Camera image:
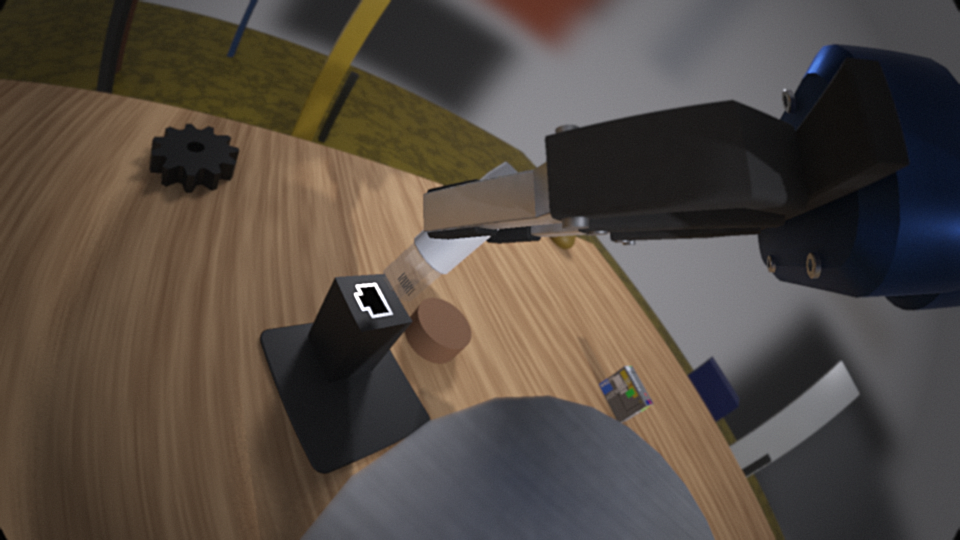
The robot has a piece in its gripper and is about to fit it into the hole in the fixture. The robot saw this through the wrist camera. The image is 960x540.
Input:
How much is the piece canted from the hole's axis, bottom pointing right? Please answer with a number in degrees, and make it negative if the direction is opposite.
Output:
-12
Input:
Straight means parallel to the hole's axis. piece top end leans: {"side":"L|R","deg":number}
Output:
{"side":"R","deg":12}
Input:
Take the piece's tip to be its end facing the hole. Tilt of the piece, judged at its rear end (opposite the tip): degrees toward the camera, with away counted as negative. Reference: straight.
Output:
-17°
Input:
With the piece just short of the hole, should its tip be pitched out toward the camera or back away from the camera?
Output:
Back away from the camera
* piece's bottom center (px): (395, 287)
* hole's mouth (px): (374, 299)
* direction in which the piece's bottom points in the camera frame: [-0.76, 0.64, 0.15]
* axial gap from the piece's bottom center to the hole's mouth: 11 mm
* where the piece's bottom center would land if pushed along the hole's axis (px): (382, 306)
